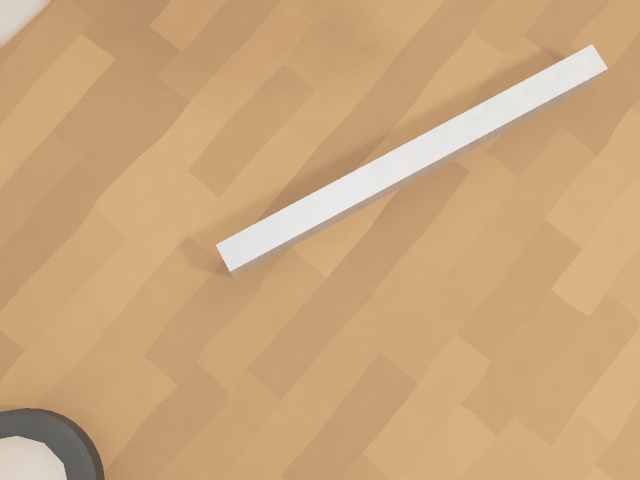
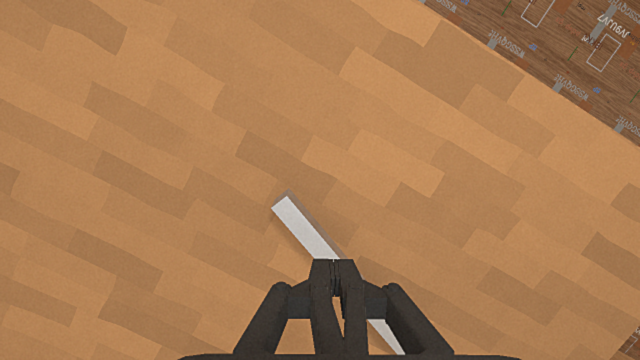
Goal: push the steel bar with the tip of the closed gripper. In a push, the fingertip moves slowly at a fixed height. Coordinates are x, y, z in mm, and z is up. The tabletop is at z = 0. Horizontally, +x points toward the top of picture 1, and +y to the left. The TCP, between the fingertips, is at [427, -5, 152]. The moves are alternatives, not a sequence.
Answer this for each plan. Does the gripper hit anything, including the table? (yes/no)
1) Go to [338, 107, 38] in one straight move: no
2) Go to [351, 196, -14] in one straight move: yes
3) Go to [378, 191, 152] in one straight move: no
